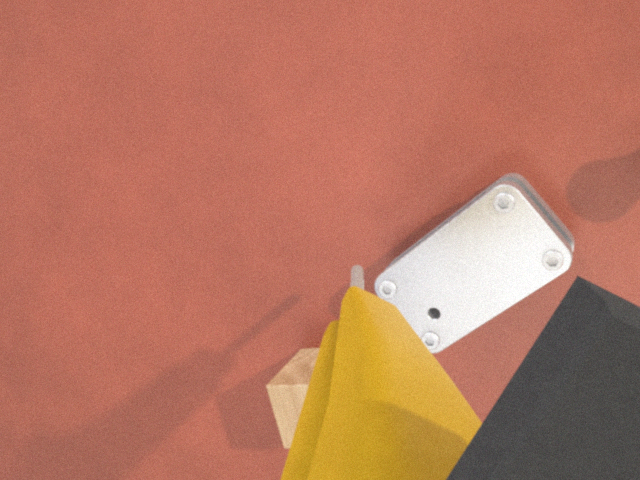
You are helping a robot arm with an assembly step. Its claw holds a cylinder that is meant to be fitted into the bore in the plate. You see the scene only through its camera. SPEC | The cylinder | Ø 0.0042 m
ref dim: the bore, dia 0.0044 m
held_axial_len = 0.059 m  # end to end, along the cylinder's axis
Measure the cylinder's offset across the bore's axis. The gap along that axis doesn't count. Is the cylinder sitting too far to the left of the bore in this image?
Yes
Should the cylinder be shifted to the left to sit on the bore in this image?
No
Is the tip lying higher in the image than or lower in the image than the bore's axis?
higher
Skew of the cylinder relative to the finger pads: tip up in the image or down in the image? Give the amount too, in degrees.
0.0°
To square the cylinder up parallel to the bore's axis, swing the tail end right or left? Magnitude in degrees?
19.8° left
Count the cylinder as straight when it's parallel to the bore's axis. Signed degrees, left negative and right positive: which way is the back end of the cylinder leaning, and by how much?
+19.8°
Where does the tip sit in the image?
[357, 270]
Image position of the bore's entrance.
[433, 313]
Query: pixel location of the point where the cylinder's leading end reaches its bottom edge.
[357, 276]
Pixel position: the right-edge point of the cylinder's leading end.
[363, 270]
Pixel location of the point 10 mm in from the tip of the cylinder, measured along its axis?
[357, 279]
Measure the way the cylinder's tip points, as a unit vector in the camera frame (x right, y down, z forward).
[0.06, -0.26, 0.96]
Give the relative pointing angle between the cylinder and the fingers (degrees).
0.0
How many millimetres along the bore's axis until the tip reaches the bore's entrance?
8 mm
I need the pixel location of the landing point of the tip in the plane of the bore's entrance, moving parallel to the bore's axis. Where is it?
[365, 263]
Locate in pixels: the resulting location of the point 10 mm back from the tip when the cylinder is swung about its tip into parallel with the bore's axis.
[346, 280]
